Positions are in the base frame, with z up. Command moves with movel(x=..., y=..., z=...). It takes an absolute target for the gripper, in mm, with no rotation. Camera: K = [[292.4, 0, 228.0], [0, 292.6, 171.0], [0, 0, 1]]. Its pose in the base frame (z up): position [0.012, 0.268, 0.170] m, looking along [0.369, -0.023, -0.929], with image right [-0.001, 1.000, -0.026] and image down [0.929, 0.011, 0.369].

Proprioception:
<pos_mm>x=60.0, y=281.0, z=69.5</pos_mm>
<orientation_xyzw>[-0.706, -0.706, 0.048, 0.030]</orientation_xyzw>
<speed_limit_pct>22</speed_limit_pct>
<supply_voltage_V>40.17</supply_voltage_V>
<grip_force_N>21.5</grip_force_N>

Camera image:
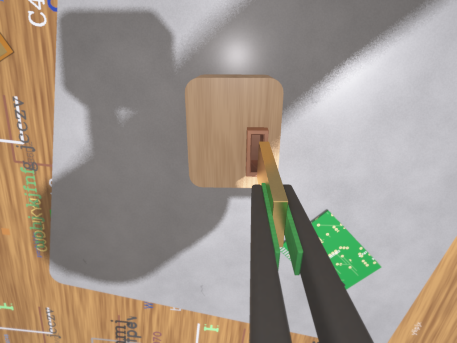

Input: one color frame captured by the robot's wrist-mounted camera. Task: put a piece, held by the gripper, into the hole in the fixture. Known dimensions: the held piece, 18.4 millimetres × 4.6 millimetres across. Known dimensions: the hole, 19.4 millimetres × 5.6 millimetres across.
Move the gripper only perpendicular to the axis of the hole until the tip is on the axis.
movel(x=60.2, y=278.9, z=69.5)
